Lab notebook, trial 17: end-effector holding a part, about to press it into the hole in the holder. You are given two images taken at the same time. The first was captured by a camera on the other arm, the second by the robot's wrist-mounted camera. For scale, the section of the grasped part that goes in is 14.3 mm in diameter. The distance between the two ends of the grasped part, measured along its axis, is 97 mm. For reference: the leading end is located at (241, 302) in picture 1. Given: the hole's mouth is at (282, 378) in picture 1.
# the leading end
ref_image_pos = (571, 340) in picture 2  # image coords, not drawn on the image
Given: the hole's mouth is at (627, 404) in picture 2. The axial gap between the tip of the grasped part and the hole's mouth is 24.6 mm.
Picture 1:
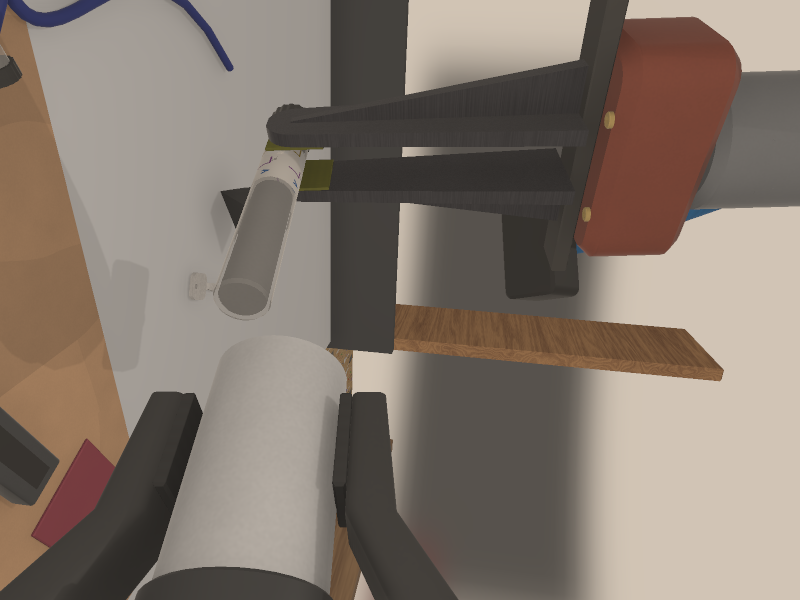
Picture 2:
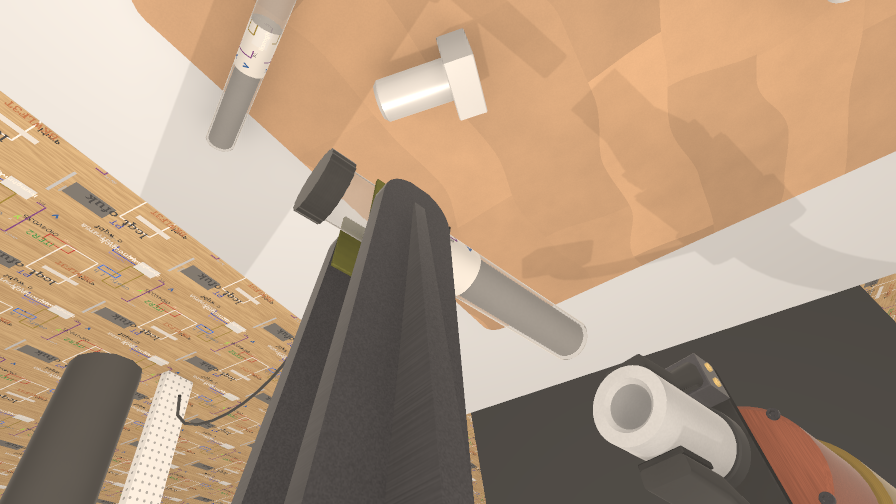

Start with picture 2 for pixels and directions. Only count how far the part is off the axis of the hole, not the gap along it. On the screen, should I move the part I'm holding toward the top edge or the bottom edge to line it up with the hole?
bottom

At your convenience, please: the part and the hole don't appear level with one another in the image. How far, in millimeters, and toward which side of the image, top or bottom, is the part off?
Toward the top, 8.4 mm

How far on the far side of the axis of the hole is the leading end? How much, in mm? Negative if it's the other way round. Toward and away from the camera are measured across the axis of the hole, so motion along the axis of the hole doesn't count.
+11.2

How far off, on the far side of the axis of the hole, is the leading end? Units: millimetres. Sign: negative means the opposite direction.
+11.2

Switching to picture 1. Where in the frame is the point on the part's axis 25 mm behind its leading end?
(259, 241)

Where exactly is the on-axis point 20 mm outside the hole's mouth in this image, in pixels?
(295, 313)

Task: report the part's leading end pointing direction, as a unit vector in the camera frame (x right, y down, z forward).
[0.01, 0.68, -0.73]

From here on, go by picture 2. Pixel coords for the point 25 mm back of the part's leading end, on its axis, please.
(519, 308)

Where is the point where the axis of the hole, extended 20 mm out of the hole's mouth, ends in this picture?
(589, 382)

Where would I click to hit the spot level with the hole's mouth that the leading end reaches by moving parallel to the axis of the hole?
(615, 368)

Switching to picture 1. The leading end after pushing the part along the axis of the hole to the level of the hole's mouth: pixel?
(218, 380)

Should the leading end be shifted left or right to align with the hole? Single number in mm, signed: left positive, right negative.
-13.1
